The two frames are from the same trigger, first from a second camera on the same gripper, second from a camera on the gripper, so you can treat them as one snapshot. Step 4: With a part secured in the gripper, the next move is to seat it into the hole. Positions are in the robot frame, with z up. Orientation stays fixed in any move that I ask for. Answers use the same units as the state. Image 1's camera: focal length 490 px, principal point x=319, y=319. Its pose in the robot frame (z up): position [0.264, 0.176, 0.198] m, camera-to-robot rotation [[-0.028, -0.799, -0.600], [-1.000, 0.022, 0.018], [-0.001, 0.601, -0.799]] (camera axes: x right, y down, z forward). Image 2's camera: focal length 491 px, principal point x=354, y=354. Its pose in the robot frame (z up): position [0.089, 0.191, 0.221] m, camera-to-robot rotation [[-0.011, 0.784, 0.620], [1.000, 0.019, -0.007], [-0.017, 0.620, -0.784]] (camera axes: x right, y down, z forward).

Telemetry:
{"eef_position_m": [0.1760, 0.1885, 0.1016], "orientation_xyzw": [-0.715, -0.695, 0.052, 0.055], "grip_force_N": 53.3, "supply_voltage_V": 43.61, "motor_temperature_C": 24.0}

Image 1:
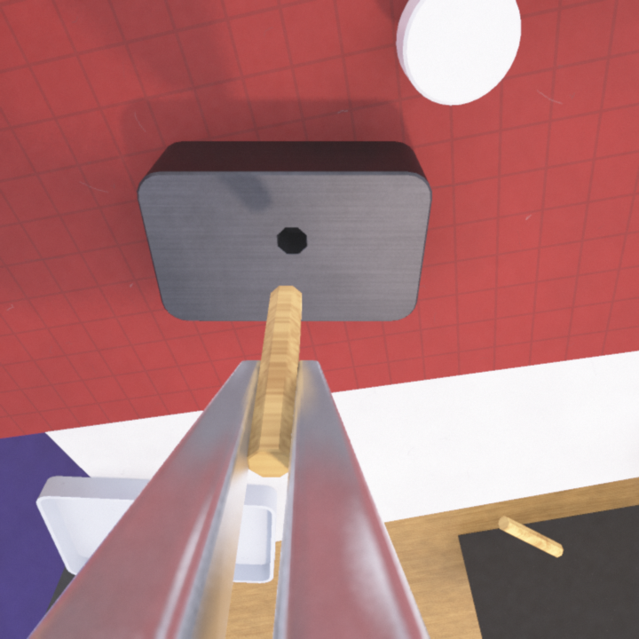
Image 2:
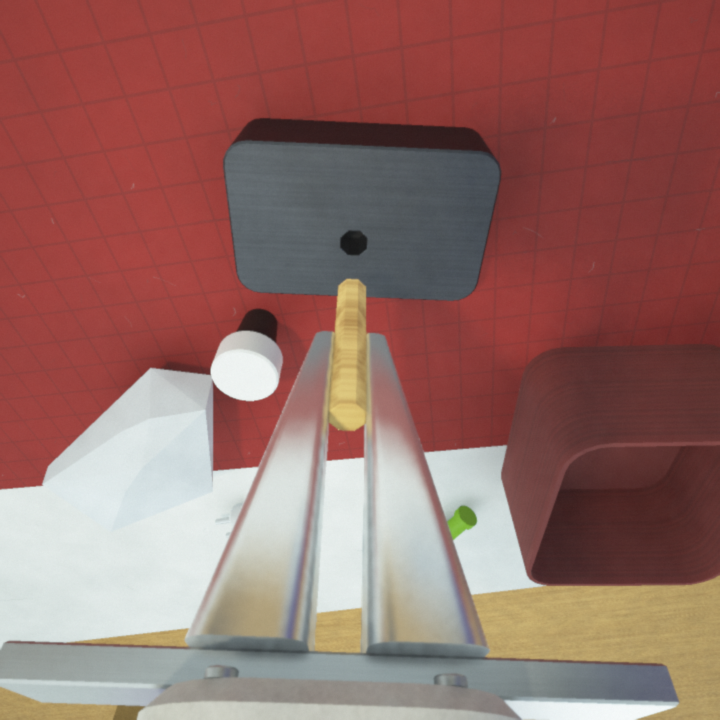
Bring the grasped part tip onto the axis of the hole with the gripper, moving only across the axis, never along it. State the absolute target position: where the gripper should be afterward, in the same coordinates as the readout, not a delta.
[0.1760, 0.1885, 0.1016]
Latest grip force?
53.3 N
